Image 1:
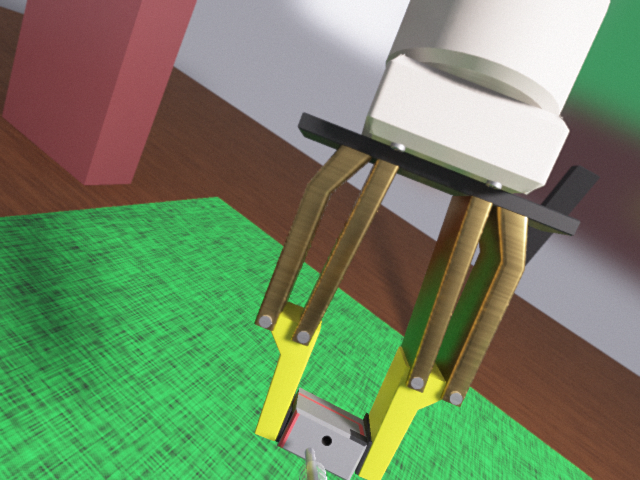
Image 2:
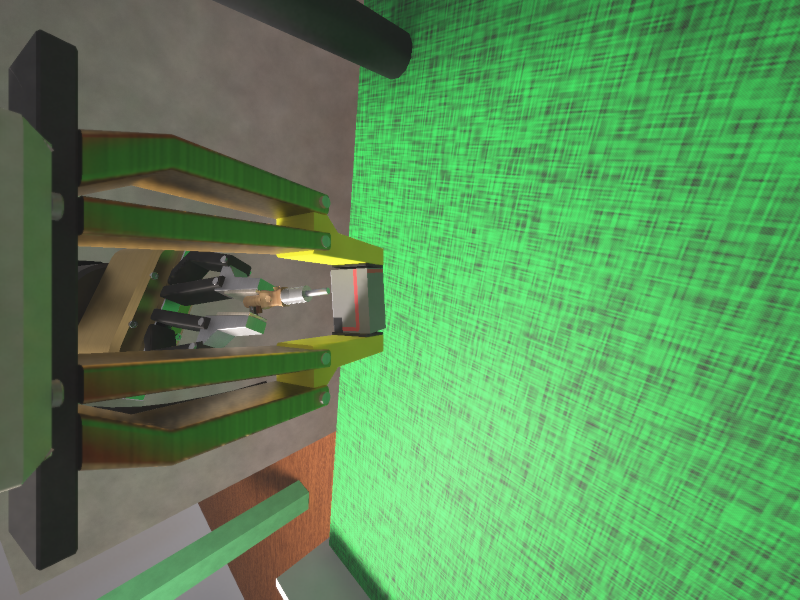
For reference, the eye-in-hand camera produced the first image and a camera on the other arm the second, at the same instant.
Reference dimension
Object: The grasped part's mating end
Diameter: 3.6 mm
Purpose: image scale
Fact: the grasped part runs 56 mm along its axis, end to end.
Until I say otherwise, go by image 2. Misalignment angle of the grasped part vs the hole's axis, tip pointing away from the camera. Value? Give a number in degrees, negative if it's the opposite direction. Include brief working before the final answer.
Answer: Tip at [328, 290]
50 mm back along its center line: [256, 300]
If it were straight, that would be at [258, 292]
The difference has a component of 2.4 px nearer to the camera
At about 1.37 px/mm, that's 2.4 / 1.37 = 1.8 mm
Its tail end leans asin(1.8 / 50) = 2° that way, so its tip points further from the camera
Answer: 2

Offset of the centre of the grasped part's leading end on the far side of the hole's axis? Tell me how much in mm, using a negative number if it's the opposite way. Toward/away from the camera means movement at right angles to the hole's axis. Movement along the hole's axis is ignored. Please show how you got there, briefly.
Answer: Image 2: tip at [328, 290], hole at [337, 301]
Image 1: tip at [309, 452], hole at [326, 440]
Let g be the gap along the axis, d the offset away from image 2's camera, and s the offset downward in image 2
s ≈ -5.7 mm
In image 2 it looks 4.8 mm out along the axis: 0.82 g - 0.57 d - 0.01 s = 4.8
In image 1 it looks 3.6 mm out along the axis: 0.46 g + 0.81 d + 0.36 s = 3.6
Solving: g = 7.6 mm, d = 2.6 mm
Answer: 2.6

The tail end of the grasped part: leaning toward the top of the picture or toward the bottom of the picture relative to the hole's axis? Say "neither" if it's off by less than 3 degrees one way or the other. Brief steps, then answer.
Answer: Tip at [328, 290]
50 mm back along its center line: [256, 300]
If it were straight, that would be at [258, 292]
The difference has a component of 8.4 px toward the bottom of the picture
At about 1.71 px/mm, that's 8.4 / 1.71 = 4.9 mm
Its tail end leans asin(4.9 / 50) = 6° that way, so its tip points toward the top of the picture
Answer: Down

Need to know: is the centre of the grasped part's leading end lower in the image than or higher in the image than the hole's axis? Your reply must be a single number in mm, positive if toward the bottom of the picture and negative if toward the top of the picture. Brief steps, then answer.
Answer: Tip at [328, 290], hole at [337, 301]
Gap along the axis ≈ 7.6 mm
Pushed straight in, it lands at [340, 290]
Its miss has a component of 11.2 px toward the top of the picture
Scale that way ≈ 1.95 px/mm
Offset = 11.2 / 1.95 = 5.7 mm
Answer: -5.7
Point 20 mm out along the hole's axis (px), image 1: [327, 472]
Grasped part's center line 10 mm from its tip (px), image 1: [311, 468]
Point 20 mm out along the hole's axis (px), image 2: [306, 301]
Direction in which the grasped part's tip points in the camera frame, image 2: [0.92, -0.11, -0.38]
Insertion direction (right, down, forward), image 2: [0.91, -0.01, -0.41]
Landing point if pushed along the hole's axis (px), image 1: [310, 441]

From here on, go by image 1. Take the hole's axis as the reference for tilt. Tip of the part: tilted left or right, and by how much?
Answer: Left by 6°

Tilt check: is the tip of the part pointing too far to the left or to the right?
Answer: left
